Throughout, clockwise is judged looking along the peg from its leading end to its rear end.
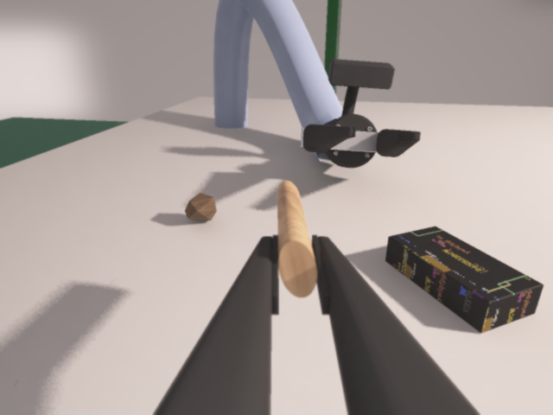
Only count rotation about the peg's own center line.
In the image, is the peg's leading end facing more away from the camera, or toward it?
away

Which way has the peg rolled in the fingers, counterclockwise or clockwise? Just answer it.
clockwise

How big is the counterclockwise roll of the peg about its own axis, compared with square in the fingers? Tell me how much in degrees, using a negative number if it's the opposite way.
-12
